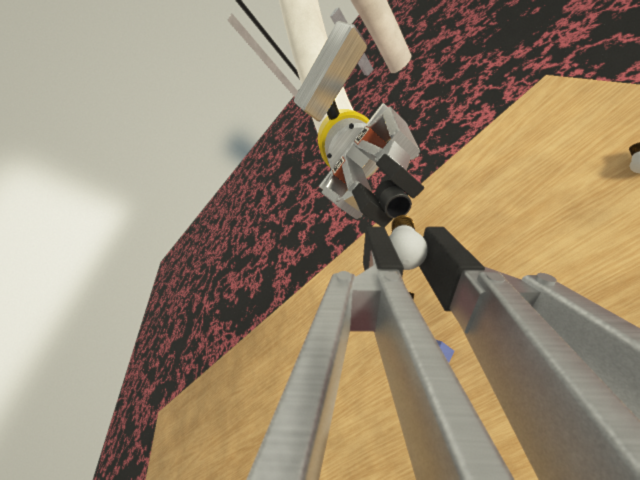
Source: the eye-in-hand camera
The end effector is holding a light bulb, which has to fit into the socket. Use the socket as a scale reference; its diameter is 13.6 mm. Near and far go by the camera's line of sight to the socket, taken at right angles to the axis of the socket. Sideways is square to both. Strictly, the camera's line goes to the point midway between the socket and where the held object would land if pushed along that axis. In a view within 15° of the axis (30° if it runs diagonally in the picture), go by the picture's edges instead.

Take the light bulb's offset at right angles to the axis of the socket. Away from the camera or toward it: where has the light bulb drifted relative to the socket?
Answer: Away from it

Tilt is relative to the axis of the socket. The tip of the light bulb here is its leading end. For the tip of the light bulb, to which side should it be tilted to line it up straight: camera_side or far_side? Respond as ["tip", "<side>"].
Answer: ["tip", "camera_side"]

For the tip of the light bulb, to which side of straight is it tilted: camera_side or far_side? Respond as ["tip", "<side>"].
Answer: ["tip", "far_side"]

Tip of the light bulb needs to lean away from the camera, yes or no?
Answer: No

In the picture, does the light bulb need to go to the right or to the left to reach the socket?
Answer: It needs to go to the right.

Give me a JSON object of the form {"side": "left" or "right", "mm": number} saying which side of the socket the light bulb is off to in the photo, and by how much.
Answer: {"side": "left", "mm": 3.6}

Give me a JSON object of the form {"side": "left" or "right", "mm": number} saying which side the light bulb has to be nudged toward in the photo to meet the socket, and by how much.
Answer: {"side": "right", "mm": 3.6}

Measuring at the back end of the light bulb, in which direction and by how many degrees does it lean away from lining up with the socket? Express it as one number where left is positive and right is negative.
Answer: +13°

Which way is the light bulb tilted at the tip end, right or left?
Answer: Right

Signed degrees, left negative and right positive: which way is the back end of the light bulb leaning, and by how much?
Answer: -13°
